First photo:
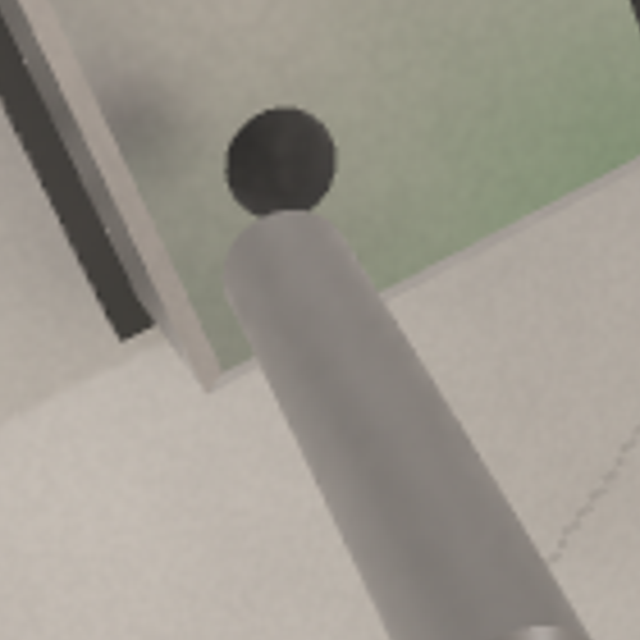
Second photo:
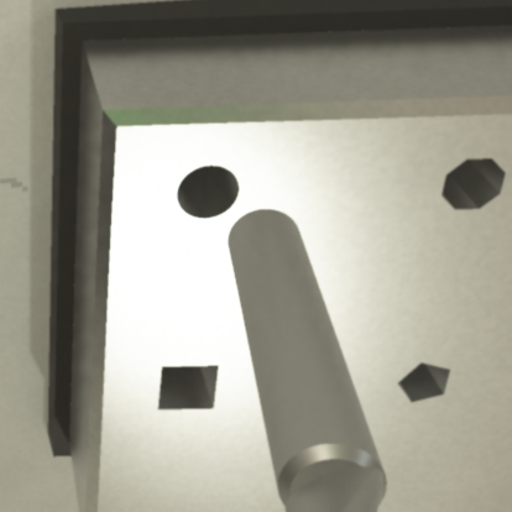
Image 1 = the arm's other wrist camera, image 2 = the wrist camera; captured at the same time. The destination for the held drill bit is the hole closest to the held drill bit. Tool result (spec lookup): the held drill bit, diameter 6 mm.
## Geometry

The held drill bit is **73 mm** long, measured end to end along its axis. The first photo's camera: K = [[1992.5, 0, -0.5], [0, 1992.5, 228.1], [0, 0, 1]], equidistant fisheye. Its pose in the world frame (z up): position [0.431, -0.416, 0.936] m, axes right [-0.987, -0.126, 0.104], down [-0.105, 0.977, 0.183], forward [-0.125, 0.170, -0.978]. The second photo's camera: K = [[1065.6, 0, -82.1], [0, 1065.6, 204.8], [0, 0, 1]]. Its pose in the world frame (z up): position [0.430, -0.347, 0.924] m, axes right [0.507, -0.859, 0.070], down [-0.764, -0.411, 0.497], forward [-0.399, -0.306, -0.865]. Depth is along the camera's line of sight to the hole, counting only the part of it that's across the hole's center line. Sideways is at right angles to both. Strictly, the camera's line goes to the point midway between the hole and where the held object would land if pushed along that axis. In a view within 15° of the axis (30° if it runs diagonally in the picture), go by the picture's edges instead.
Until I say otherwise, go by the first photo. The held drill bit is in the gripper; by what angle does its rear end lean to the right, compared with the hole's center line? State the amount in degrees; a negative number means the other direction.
-1
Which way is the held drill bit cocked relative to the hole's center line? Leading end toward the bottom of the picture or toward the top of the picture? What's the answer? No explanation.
Up
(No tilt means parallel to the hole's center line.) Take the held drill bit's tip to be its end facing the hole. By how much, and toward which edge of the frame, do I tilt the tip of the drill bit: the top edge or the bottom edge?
10° toward the bottom edge
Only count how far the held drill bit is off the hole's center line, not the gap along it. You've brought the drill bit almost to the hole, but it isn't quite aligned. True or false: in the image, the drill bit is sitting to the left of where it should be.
True
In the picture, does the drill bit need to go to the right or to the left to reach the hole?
It needs to go to the right.
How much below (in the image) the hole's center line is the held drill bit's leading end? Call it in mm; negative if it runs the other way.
+0.9
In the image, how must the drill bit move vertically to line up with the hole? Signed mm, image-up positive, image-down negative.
+0.9 mm
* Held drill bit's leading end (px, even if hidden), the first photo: [283, 264]
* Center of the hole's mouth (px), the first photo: [281, 164]
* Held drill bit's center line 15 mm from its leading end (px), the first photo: [374, 430]
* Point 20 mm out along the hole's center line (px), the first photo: [405, 270]
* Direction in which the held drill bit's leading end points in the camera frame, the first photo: [-0.12, -0.42, 0.90]
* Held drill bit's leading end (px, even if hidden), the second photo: [262, 237]
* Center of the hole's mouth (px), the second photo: [207, 192]
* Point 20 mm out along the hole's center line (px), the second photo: [258, 310]
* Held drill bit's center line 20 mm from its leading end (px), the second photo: [298, 367]
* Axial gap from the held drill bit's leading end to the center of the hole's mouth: 15.4 mm
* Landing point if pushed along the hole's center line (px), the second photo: [222, 154]
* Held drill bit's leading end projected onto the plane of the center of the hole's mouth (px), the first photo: [203, 183]
